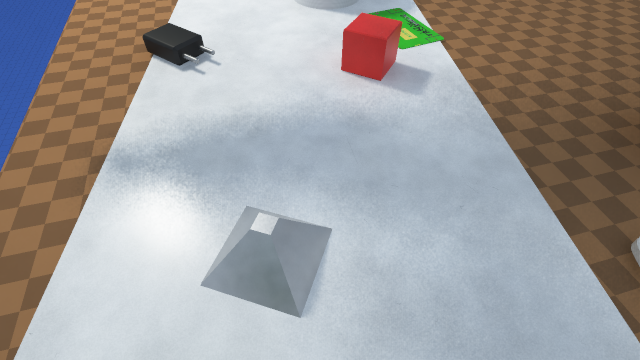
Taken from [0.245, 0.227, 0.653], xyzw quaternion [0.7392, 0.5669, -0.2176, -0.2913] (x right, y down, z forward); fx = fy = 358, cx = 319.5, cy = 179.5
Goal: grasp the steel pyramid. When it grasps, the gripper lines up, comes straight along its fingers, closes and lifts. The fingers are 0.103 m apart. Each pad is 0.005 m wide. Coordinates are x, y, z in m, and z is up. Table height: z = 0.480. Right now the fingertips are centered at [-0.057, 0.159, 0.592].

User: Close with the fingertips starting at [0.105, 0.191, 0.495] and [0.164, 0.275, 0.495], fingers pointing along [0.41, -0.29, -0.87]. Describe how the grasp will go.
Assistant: It slips out of the fingers as they lift.
